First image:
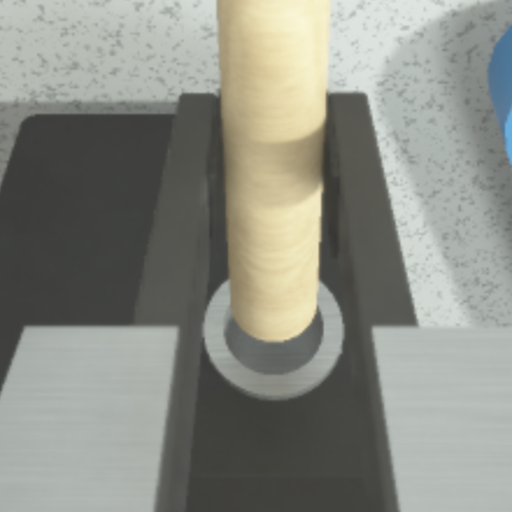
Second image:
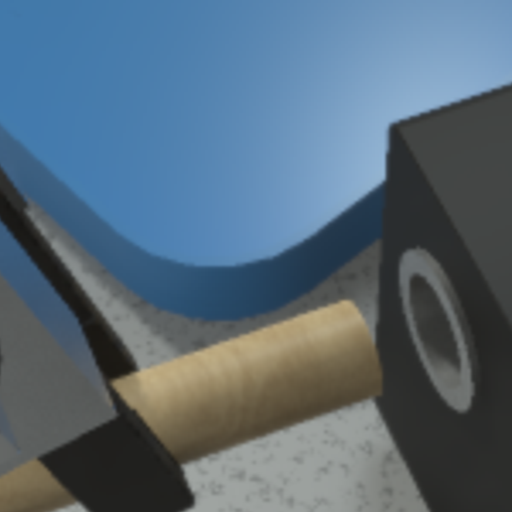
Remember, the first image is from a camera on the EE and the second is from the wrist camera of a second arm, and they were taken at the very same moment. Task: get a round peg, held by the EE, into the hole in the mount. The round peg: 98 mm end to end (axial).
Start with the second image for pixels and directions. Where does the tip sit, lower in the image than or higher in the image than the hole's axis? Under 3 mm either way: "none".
none
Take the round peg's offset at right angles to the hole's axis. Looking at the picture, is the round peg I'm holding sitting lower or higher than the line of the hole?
higher
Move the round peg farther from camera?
Yes
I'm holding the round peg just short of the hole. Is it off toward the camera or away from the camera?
It's off toward the camera.
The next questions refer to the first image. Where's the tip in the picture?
(273, 300)
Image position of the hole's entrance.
(273, 325)
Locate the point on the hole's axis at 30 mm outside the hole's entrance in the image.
(272, 233)
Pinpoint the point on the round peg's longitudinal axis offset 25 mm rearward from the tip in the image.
(273, 217)
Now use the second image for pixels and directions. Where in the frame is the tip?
(362, 347)
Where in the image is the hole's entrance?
(434, 331)
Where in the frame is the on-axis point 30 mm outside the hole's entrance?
(272, 389)
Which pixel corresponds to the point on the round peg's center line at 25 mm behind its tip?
(224, 396)
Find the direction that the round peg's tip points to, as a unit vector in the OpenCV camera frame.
[0.93, -0.33, 0.16]
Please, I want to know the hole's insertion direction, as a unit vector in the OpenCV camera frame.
[0.93, -0.33, 0.16]
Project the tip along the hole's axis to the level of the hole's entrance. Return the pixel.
(435, 321)
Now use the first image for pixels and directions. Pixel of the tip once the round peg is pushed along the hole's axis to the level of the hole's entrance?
(273, 339)
